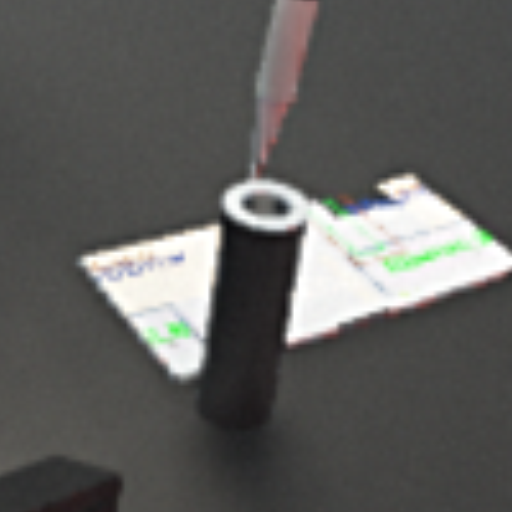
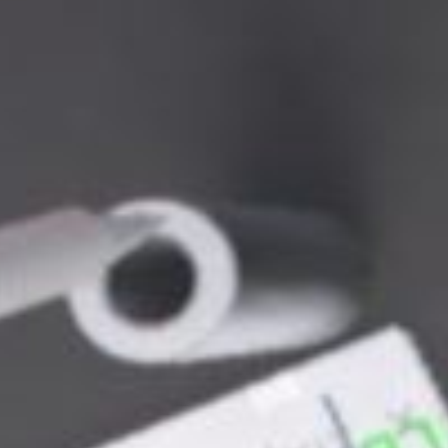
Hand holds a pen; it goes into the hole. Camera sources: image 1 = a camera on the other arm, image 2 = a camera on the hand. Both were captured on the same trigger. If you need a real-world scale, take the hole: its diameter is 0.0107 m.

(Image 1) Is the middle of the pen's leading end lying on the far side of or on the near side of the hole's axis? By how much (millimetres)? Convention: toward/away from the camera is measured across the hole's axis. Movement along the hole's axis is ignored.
8.1 mm to the near side
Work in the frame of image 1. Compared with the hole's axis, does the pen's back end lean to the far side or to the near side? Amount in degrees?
11° to the far side
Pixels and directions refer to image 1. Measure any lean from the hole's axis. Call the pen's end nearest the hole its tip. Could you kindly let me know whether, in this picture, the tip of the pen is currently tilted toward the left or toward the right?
The tip is tilted toward the left.
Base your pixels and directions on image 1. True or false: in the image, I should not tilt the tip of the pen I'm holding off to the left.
True
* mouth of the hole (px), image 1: (266, 203)
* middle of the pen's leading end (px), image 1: (252, 182)
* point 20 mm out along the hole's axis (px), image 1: (278, 126)
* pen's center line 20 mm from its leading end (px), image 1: (274, 95)
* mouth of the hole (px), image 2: (147, 281)
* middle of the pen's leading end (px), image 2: (165, 217)
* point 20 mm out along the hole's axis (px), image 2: (81, 282)
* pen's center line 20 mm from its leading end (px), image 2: (72, 248)
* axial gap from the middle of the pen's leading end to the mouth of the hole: 9.8 mm
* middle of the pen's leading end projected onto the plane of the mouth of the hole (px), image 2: (195, 219)
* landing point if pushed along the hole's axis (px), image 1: (247, 220)
